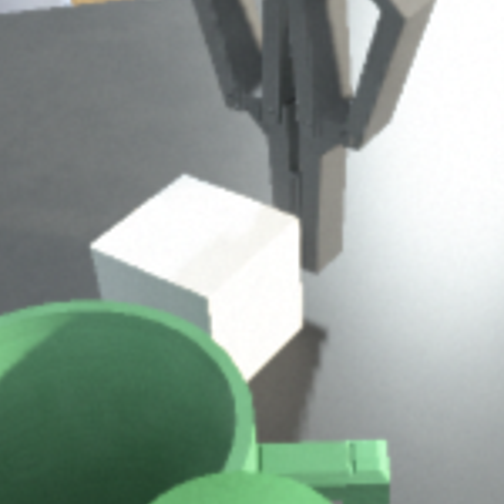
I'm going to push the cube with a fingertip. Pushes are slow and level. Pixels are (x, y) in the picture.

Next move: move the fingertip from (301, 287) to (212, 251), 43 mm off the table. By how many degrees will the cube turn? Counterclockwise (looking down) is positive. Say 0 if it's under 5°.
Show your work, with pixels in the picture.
In the picture, it goes mostly left.
The center of mass is at (202, 288). Projected to the push's height, it's at (197, 243).
The push's line passes through the center of mass.
Pushing left, through the center of mass, slides it with almost no turn.
Answer: 0
